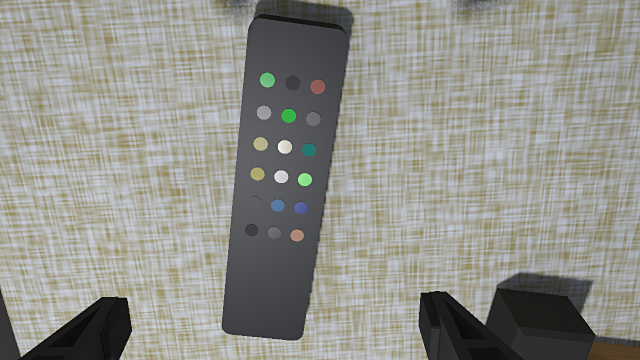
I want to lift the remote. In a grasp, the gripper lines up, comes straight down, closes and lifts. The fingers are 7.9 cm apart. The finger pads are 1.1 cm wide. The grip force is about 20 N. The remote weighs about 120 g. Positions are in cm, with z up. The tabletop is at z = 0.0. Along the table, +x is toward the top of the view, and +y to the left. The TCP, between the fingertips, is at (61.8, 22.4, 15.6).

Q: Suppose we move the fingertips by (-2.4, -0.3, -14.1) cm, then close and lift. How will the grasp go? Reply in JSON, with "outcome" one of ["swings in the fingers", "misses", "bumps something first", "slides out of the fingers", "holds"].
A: {"outcome": "holds"}

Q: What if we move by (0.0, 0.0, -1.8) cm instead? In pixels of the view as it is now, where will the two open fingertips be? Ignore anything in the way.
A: (147, 278) and (408, 273)

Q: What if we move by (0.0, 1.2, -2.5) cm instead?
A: (116, 266) and (368, 262)

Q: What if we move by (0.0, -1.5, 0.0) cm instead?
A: (184, 314) and (471, 309)

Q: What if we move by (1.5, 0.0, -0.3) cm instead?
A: (126, 259) and (420, 254)

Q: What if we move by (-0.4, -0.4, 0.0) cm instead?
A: (145, 325) and (431, 320)

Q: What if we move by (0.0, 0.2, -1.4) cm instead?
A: (137, 285) and (404, 281)

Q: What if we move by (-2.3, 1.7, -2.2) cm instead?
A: (105, 333) and (349, 329)
